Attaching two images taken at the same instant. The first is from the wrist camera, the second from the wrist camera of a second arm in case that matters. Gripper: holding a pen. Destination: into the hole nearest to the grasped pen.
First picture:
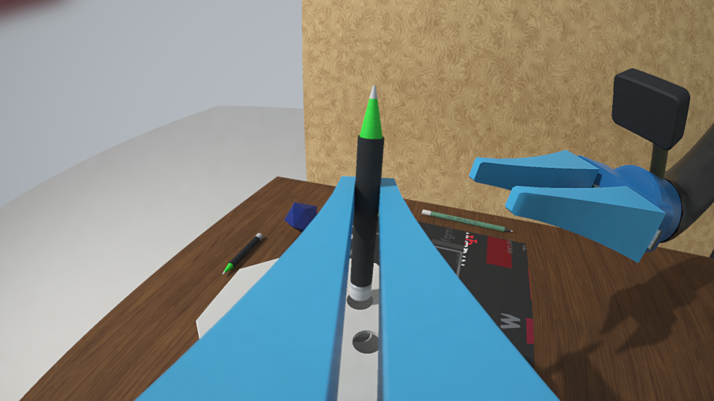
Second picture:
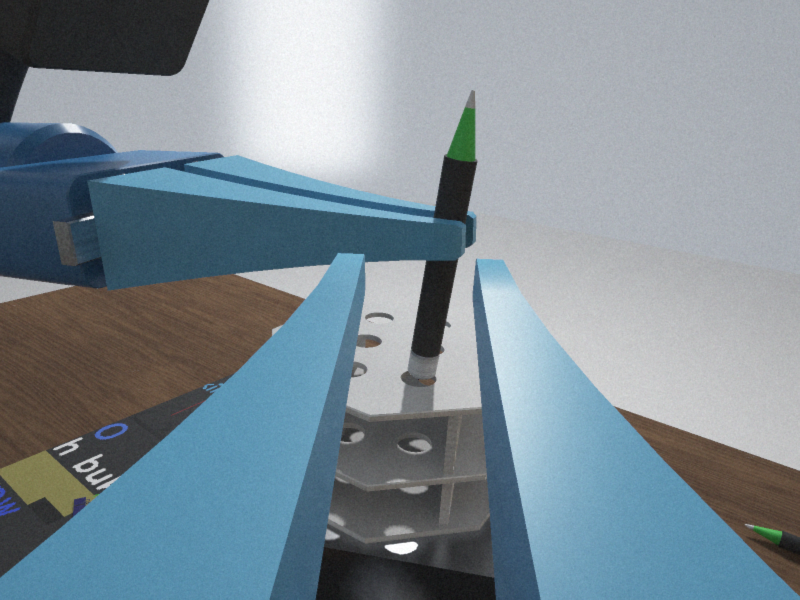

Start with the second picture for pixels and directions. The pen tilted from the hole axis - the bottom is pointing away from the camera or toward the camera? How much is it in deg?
away, 3°

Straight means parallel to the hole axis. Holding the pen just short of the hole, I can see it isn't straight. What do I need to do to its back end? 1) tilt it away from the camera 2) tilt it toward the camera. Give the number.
1

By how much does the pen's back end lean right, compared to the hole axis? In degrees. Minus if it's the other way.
6

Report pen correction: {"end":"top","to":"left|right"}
{"end":"top","to":"left"}
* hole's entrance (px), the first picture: (359, 300)
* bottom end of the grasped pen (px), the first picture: (360, 295)
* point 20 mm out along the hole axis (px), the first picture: (361, 266)
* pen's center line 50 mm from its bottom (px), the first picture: (367, 188)
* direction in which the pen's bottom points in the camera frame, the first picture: [-0.05, 0.92, 0.38]
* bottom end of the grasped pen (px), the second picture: (421, 373)
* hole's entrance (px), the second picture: (418, 378)
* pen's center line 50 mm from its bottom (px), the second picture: (448, 224)
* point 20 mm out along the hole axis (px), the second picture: (422, 320)
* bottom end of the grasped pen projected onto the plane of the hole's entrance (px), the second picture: (420, 378)
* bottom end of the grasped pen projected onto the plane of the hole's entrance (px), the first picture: (359, 298)

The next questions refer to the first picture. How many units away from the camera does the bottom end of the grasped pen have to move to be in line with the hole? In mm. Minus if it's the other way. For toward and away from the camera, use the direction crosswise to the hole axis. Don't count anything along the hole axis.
-0.8
